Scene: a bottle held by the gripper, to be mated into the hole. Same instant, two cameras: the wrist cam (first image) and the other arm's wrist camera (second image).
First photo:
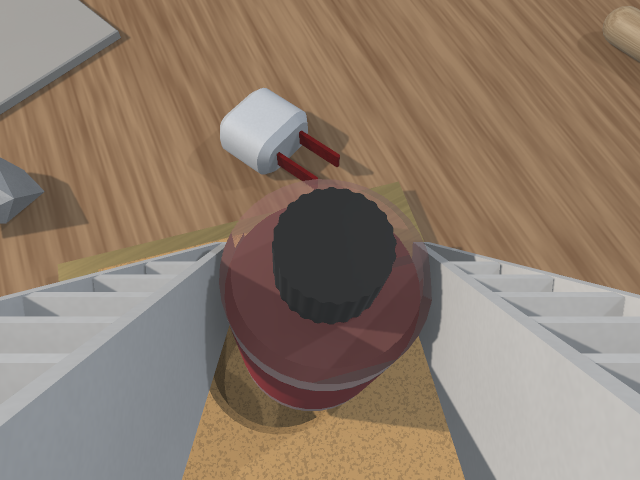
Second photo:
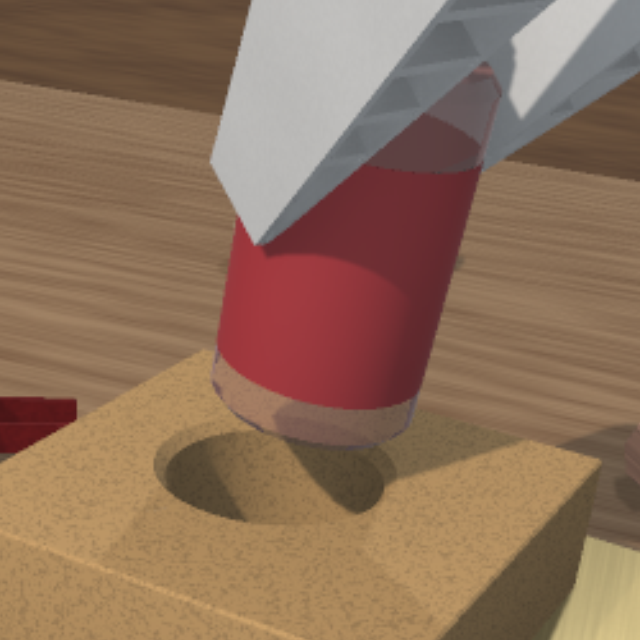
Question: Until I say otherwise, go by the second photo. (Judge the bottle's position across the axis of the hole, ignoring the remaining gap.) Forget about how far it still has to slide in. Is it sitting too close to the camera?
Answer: No
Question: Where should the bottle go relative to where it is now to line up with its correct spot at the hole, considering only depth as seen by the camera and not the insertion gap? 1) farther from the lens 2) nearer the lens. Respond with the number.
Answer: 2
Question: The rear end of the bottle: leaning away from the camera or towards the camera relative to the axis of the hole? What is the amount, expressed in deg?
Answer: Towards, 2.4°
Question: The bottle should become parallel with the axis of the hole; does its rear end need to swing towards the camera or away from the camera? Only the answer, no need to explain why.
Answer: Away
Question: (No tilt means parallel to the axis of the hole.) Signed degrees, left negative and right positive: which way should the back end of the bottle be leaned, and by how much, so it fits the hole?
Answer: -7.6°
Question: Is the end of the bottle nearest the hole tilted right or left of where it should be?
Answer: left
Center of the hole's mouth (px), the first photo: (281, 352)
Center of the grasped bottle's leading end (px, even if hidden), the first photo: (311, 339)
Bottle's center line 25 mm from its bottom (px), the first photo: (317, 316)
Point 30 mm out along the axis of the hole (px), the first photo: (273, 310)
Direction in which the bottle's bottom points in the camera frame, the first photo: [-0.06, 0.36, 0.93]
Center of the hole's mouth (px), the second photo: (275, 466)
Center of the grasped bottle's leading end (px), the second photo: (310, 404)
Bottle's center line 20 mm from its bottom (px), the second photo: (335, 288)
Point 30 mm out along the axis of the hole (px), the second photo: (286, 287)
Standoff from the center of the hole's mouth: 9 mm
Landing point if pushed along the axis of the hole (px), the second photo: (306, 452)
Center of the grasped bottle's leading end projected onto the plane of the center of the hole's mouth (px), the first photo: (311, 350)
